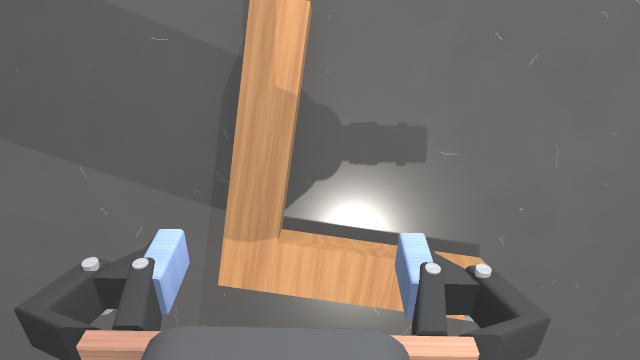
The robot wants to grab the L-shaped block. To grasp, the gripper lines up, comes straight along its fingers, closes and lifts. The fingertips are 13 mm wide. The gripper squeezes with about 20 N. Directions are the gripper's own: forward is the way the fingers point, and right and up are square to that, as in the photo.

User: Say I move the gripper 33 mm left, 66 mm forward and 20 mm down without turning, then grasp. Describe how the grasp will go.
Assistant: It's held firmly, and lifts cleanly.

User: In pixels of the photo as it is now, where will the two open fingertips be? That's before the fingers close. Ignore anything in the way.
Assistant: (164, 193) and (307, 195)

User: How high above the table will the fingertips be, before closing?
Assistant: 11 mm

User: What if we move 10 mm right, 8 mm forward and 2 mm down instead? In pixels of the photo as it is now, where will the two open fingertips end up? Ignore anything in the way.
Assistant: (221, 236) and (420, 239)

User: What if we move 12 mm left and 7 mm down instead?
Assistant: (155, 260) and (359, 264)
